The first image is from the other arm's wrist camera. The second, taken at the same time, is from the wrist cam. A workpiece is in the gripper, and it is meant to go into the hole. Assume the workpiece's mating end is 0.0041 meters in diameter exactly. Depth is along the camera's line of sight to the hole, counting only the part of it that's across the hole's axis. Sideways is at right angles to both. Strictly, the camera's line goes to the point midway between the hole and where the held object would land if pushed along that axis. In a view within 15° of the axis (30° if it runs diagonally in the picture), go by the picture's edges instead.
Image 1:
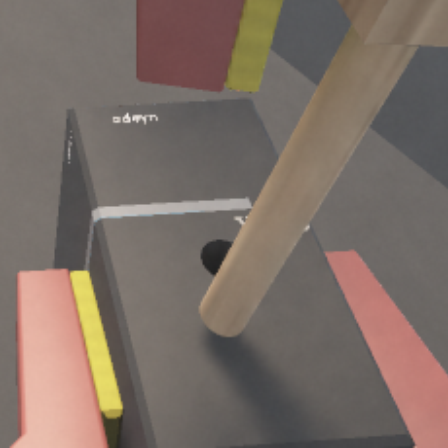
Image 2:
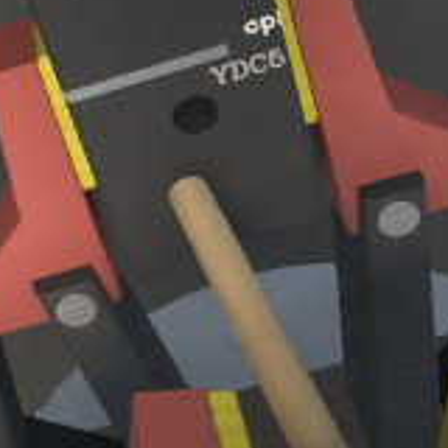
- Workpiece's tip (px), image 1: [221, 316]
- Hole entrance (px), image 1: [225, 260]
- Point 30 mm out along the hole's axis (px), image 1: [291, 30]
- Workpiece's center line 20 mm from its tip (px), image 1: [300, 179]
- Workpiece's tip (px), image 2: [187, 191]
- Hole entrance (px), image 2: [195, 115]
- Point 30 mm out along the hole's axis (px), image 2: [273, 340]
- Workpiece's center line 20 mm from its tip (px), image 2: [261, 336]
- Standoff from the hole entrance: 2 mm
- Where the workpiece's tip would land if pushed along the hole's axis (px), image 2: [183, 177]
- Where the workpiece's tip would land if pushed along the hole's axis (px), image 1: [217, 330]
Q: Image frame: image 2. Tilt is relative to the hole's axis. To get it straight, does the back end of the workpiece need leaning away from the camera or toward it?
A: Toward the camera
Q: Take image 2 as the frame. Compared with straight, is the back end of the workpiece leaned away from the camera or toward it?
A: Away from the camera
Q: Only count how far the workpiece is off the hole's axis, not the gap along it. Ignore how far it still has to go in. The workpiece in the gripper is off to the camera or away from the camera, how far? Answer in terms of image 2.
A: Away from the camera, 7 mm.
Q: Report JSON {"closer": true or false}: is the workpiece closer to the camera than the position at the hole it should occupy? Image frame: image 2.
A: {"closer": false}
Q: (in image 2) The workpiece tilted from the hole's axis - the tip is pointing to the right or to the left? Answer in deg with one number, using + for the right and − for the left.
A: -7
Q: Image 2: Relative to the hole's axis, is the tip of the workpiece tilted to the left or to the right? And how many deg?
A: 7° left
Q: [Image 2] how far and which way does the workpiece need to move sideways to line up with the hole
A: 3 mm right
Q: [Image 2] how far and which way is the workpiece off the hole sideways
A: 3 mm left
